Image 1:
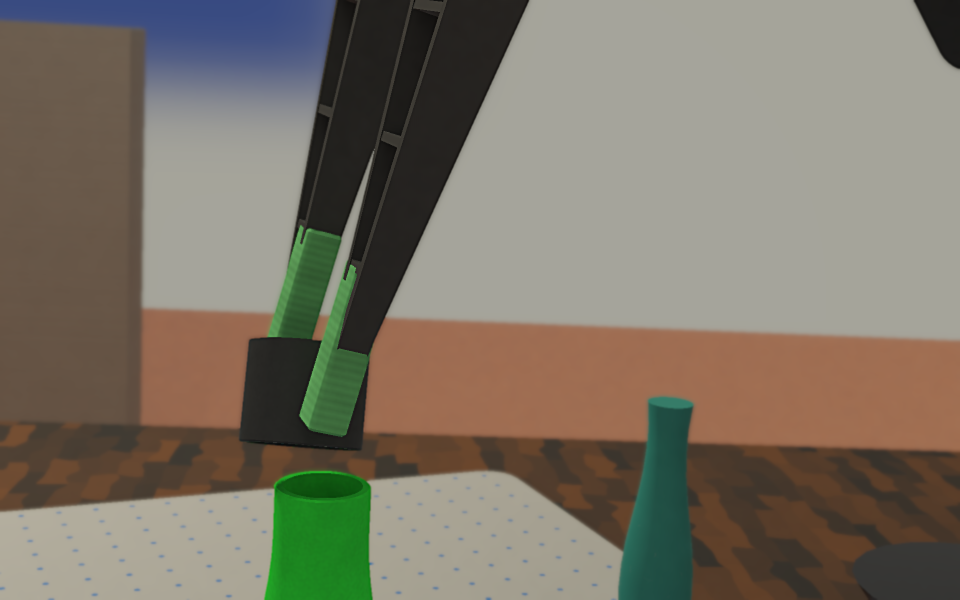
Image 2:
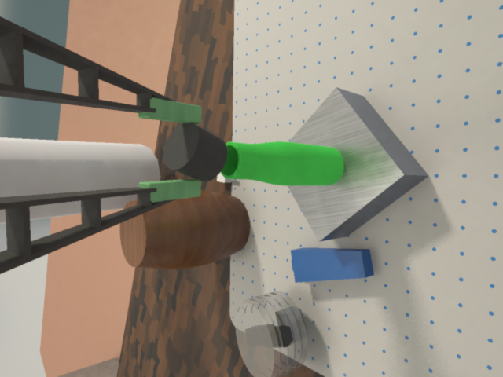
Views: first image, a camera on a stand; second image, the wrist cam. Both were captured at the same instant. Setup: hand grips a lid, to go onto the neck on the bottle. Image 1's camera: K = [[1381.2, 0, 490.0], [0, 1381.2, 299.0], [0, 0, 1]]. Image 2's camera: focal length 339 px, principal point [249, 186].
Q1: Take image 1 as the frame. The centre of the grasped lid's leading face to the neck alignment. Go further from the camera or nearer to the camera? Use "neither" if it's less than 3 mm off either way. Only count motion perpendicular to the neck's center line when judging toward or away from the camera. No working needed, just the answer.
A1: neither

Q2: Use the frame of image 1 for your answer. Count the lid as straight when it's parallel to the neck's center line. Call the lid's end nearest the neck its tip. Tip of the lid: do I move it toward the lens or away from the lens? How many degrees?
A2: Away from the lens, 19°

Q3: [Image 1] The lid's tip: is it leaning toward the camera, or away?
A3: toward

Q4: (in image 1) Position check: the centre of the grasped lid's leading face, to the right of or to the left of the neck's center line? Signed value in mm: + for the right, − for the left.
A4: -4.4

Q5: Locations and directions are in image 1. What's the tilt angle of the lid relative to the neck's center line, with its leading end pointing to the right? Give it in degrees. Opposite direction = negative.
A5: -3

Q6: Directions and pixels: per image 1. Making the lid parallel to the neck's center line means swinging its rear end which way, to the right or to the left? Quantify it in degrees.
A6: 3 degrees left
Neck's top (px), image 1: [323, 485]
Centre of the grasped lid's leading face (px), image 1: [300, 446]
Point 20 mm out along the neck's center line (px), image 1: [326, 381]
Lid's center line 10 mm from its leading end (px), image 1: [305, 392]
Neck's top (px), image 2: [228, 160]
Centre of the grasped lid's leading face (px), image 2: [210, 159]
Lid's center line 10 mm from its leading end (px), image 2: [194, 152]
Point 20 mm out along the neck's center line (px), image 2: [193, 158]
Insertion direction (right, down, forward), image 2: [0.75, 0.00, 0.66]
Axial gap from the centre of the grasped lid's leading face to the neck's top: 7.9 mm
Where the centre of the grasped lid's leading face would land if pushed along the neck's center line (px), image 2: [223, 160]
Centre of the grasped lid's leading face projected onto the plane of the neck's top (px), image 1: [299, 486]
